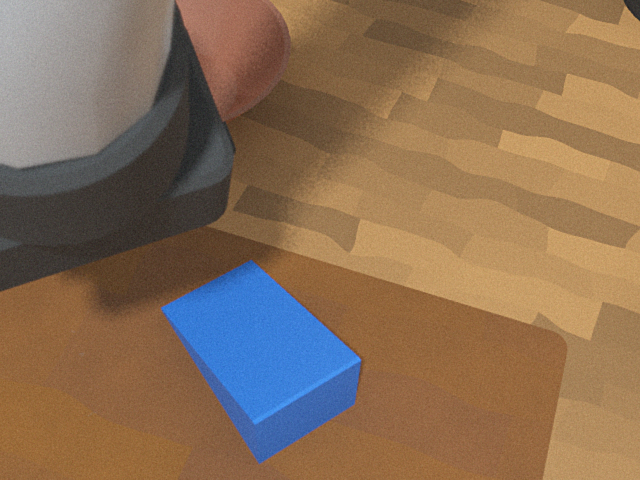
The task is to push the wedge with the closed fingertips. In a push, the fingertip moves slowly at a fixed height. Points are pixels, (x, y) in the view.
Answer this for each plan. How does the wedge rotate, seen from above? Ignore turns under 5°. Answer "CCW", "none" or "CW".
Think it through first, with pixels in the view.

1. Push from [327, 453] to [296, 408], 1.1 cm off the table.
Center of mass: [269, 363]
The line of the push goes through the center of mass.
That leaves almost no lever to turn it.
Answer: none
